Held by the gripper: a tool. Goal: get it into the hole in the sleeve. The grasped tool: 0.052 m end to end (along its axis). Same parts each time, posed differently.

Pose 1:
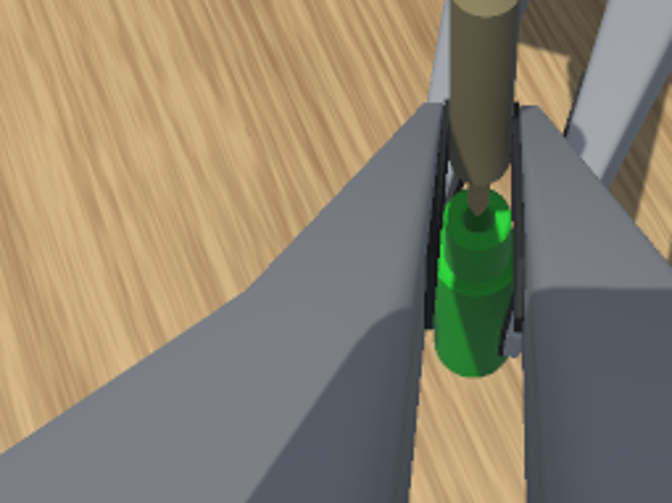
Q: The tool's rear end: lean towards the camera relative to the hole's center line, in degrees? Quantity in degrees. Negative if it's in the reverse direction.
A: 0
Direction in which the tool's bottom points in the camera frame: [-0.04, 0.57, 0.82]

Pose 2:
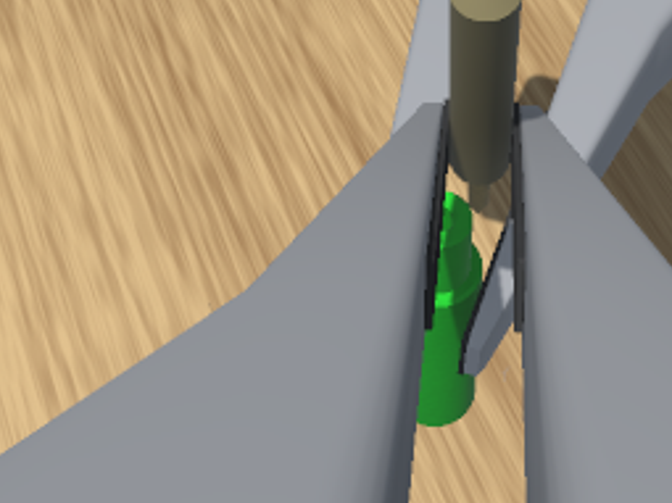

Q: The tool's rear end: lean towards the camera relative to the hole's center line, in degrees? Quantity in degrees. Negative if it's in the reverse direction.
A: 11
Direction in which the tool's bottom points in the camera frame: [-0.04, 0.56, 0.83]

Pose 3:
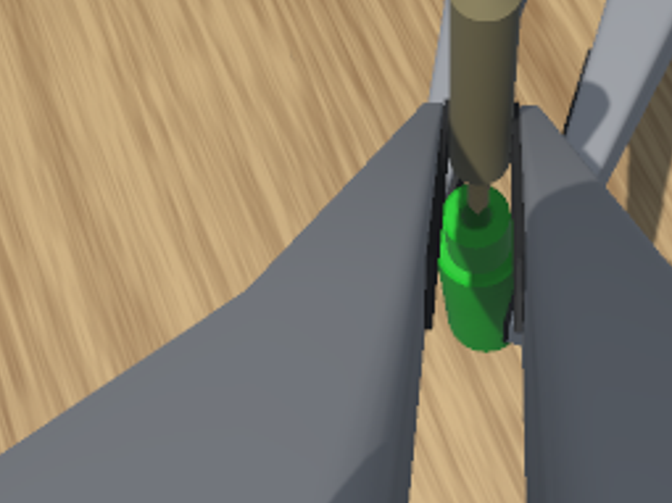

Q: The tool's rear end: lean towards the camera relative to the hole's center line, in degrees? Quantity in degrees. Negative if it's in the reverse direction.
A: -3
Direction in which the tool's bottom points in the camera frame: [-0.04, 0.56, 0.83]

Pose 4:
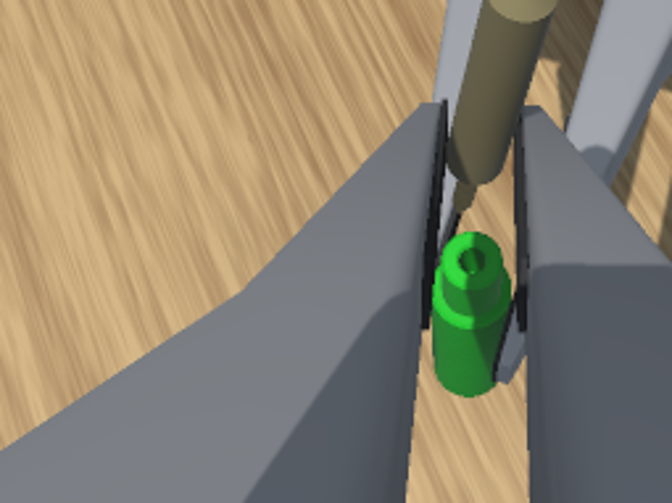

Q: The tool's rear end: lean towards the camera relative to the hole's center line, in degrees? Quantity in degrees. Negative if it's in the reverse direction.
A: 0
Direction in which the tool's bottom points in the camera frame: [-0.14, 0.56, 0.82]

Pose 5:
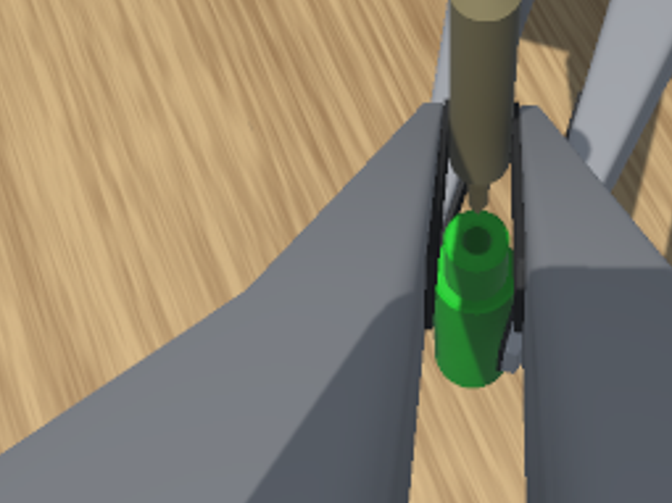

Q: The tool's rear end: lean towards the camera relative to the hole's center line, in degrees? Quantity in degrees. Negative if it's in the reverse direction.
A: 0
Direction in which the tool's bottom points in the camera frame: [-0.04, 0.56, 0.83]

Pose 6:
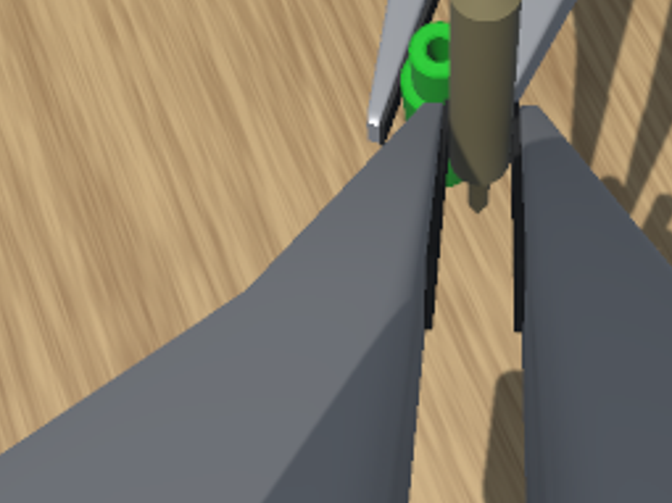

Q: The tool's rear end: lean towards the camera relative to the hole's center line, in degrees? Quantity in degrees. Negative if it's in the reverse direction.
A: -6
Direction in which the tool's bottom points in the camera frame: [-0.04, 0.56, 0.83]

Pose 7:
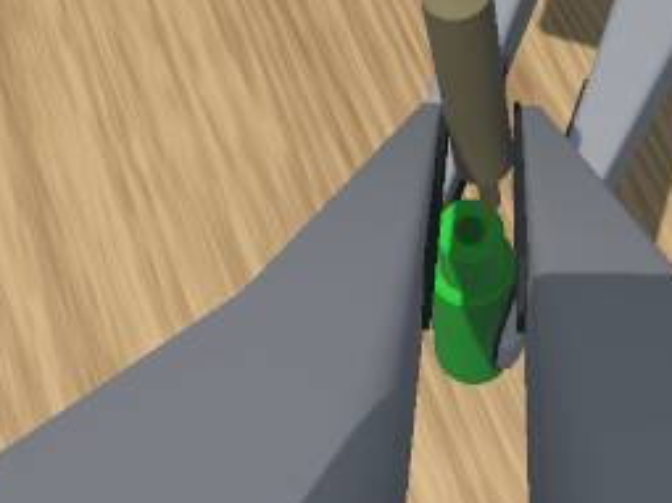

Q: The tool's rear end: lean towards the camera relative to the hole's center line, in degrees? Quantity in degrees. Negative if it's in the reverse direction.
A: 0
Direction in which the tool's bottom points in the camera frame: [0.05, 0.57, 0.82]

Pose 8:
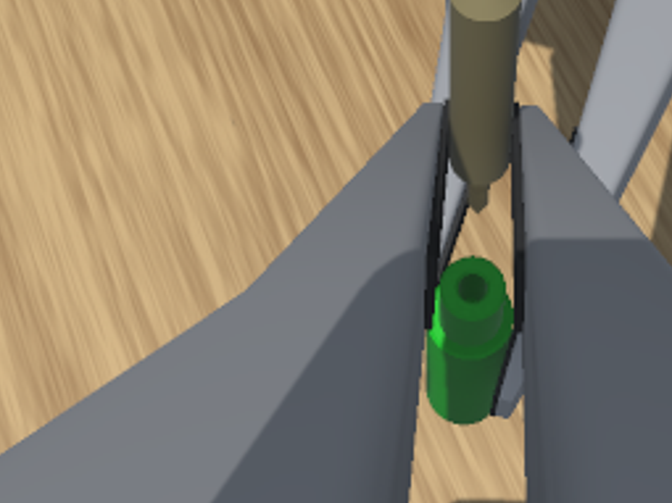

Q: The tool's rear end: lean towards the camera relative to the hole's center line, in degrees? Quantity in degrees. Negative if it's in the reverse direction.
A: -1
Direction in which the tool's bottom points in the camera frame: [-0.04, 0.56, 0.83]
